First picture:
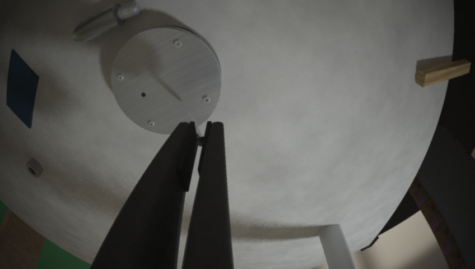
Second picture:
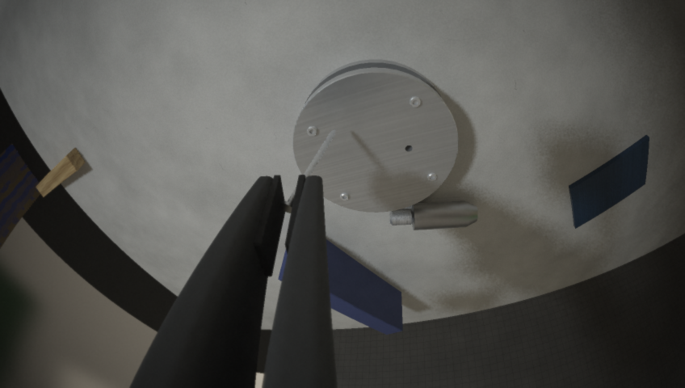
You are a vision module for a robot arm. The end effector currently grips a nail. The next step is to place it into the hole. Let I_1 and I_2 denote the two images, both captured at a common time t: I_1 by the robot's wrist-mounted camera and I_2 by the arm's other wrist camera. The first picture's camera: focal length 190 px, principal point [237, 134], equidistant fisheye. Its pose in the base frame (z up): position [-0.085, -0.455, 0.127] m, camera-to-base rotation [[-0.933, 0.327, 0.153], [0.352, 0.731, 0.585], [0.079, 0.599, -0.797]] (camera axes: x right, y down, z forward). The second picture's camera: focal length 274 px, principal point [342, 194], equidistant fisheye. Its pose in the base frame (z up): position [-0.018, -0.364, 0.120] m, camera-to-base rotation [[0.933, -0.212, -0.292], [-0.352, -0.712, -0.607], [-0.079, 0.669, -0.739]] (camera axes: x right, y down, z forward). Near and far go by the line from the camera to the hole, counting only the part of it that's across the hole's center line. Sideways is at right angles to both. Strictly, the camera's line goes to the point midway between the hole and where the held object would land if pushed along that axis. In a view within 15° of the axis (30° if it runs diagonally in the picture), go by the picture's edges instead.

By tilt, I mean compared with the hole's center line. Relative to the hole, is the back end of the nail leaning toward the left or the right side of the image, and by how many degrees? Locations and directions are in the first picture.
Toward the right side, 8 degrees

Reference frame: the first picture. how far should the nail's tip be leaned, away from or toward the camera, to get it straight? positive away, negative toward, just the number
-17°

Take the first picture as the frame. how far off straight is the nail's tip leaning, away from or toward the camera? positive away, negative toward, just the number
+17°

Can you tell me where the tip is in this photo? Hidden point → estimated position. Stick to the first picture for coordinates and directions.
[190, 111]

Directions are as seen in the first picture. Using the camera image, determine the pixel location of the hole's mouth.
[143, 94]

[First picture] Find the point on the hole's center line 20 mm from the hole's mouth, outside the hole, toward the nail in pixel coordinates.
[131, 110]

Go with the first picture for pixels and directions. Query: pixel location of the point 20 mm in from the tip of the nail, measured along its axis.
[194, 123]

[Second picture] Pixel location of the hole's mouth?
[408, 148]

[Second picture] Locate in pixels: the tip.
[335, 129]

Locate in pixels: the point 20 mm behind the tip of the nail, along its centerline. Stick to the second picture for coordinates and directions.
[314, 163]

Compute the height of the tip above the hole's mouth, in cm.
0.64

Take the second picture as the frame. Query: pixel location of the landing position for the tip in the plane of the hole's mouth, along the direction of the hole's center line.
[337, 121]

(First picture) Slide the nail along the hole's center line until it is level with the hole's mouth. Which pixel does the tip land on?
[191, 106]

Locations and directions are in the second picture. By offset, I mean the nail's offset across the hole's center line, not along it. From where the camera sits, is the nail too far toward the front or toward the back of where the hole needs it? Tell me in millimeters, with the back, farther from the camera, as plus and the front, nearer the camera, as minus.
-13.9 mm

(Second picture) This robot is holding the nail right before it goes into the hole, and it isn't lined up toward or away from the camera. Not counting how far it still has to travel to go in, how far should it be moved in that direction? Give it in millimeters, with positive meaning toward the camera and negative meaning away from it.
-13.9 mm
